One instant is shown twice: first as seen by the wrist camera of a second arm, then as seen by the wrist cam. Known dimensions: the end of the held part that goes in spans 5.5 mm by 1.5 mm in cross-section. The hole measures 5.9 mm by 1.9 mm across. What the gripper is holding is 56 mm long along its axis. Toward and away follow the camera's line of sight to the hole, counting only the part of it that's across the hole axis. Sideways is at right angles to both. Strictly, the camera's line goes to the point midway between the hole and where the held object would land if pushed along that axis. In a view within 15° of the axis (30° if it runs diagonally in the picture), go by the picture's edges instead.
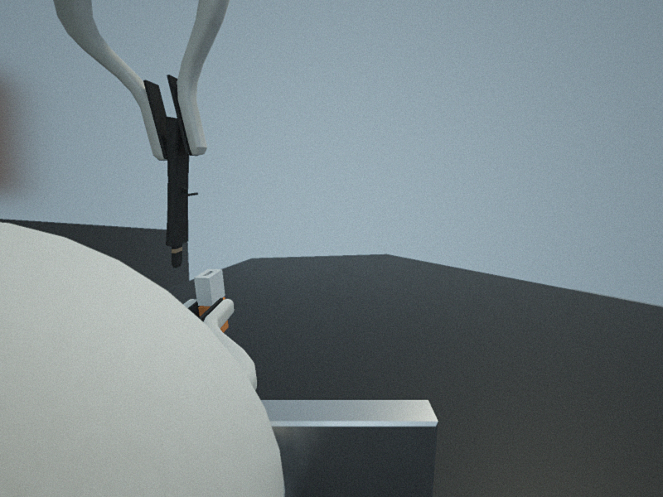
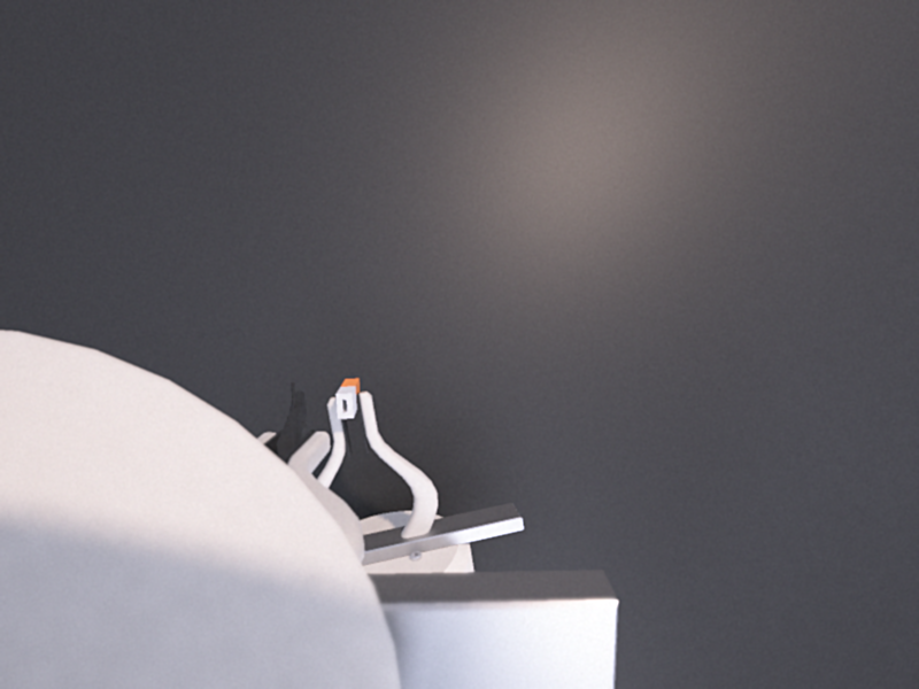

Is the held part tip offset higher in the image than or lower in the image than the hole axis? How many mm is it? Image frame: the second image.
Higher, 4 mm

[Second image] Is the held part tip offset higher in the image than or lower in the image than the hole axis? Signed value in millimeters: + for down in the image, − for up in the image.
-4

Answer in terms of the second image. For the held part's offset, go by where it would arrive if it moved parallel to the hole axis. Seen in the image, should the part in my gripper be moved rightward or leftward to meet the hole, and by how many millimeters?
Rightward, 16 mm

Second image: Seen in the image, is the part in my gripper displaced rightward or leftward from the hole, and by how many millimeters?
Leftward, 16 mm

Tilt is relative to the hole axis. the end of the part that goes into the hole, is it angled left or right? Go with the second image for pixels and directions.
left

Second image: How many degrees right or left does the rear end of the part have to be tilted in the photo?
10° left.
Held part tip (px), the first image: (177, 266)
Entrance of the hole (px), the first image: (208, 273)
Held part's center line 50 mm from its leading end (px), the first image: (178, 137)
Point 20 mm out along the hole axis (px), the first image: (202, 222)
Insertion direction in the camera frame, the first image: [0.01, 0.97, 0.26]
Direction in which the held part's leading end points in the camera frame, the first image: [-0.16, 0.95, 0.28]
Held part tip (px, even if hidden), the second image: (301, 398)
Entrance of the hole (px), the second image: (344, 406)
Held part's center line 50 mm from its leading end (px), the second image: (289, 447)
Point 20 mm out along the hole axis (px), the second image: (336, 423)
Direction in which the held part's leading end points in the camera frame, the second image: [-0.30, -0.14, 0.94]
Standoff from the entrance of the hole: 1 mm
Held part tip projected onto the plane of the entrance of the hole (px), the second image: (302, 397)
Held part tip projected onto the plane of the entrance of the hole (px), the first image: (177, 268)

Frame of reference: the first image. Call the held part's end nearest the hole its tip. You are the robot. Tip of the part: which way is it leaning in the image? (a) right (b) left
b
